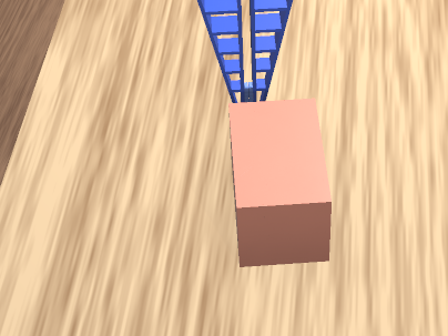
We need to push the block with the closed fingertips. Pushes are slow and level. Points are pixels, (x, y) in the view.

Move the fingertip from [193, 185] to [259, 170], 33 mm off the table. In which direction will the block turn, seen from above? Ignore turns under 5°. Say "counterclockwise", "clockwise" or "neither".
neither
